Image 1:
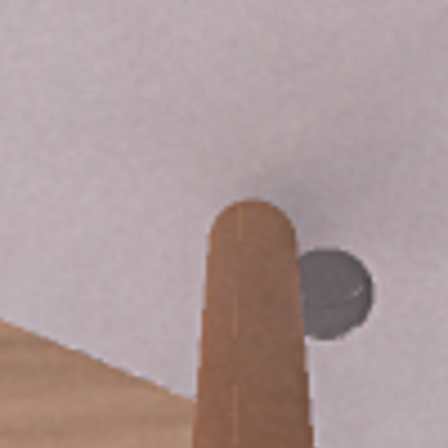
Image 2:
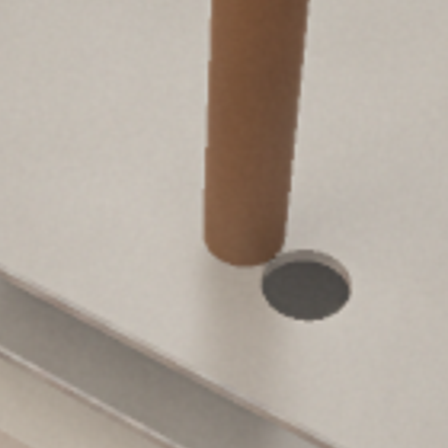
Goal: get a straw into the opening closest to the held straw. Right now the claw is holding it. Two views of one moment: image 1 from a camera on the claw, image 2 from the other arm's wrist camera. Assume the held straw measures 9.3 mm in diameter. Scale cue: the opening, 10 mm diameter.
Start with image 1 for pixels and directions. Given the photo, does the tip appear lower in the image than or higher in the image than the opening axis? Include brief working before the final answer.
Tip at (252, 242), opening at (327, 294)
Gap along the axis ≈ 0.5 mm
Pushed straight in, it lands at (252, 241)
Its miss has a component of 52.3 px up in the image
Scale that way ≈ 9.33 px/mm
Offset = 52.3 / 9.33 = 5.6 mm
Final answer: Higher
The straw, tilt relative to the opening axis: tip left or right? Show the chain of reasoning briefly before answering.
Tip at (252, 242)
50 mm back along its center line: (252, 396)
If it were straight, that would be at (234, 358)
The difference has a component of 18.4 px right
At about 12.3 px/mm, that's 18.4 / 12.3 = 1.5 mm
Its back end leans asin(1.5 / 50) = 2° that way, so its tip points left
Final answer: Left
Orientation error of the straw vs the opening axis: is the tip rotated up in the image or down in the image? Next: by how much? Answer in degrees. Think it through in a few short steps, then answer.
Tip at (252, 242)
50 mm back along its center line: (252, 396)
If it were straight, that would be at (234, 358)
The difference has a component of 38.6 px down in the image
At about 11.89 px/mm, that's 38.6 / 11.89 = 3.2 mm
Its back end leans asin(3.2 / 50) = 4° that way, so its tip points up in the image
Final answer: Up, 4°
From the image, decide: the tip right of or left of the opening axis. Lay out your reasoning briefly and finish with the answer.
Tip at (252, 242), opening at (327, 294)
Gap along the axis ≈ 0.5 mm
Pushed straight in, it lands at (252, 241)
Its miss has a component of 74.6 px left
Scale that way ≈ 9.52 px/mm
Offset = 74.6 / 9.52 = 7.8 mm
Final answer: Left
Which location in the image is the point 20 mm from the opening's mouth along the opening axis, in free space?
(328, 338)
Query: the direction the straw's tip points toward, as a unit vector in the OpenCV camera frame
[0.00, -0.23, 0.97]
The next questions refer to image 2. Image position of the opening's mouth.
(306, 284)
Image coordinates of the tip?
(244, 233)
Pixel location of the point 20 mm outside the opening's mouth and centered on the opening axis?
(316, 160)
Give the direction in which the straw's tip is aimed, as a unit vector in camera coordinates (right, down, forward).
[-0.01, 0.51, 0.86]
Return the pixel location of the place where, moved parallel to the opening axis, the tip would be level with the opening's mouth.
(243, 236)
